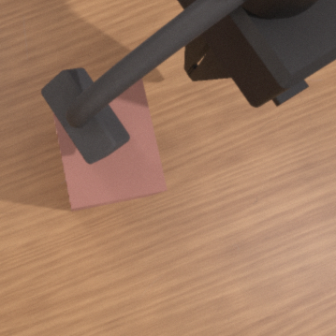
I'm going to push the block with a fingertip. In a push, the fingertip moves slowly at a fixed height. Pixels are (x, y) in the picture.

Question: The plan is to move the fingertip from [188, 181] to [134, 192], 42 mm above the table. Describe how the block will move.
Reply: It slides, and turns clockwise by about 20° (seen from above).
